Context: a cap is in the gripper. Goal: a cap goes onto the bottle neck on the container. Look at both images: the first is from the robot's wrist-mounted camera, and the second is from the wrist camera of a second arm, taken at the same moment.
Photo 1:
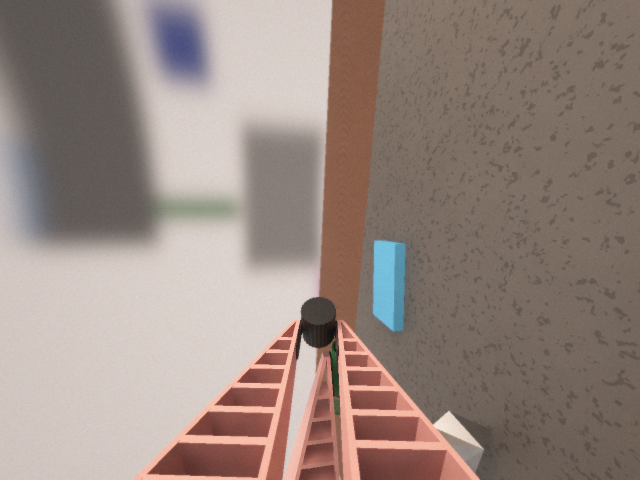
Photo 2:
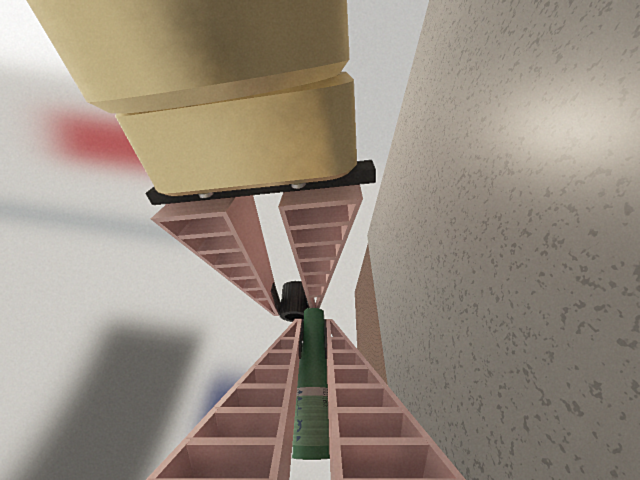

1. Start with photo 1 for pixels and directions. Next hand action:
Shift the cap 12.4 mm right and 7.0 mm toward the camera. Then slide it straight on.
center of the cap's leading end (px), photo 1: (318, 333)
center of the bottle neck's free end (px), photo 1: (342, 347)
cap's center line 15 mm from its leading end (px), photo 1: (318, 314)
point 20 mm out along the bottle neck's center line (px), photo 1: (344, 321)
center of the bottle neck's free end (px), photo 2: (314, 311)
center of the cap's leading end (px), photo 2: (294, 317)
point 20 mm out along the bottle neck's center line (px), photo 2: (314, 277)
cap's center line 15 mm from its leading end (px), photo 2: (296, 292)
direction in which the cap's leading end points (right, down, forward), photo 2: [0.00, 0.80, -0.60]
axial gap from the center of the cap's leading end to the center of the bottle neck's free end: 0.1 mm
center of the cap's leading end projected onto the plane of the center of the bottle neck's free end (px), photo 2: (294, 317)
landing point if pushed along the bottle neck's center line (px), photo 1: (318, 333)
